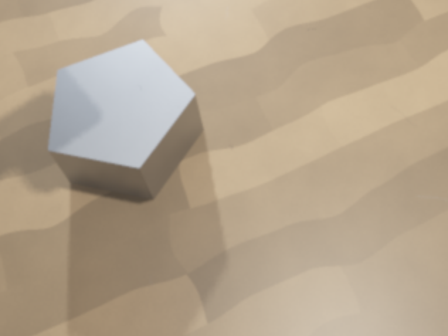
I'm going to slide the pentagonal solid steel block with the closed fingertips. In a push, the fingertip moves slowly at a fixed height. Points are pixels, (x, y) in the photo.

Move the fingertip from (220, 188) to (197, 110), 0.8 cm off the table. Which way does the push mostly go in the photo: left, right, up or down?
up

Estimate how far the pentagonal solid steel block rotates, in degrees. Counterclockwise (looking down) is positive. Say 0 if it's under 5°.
26
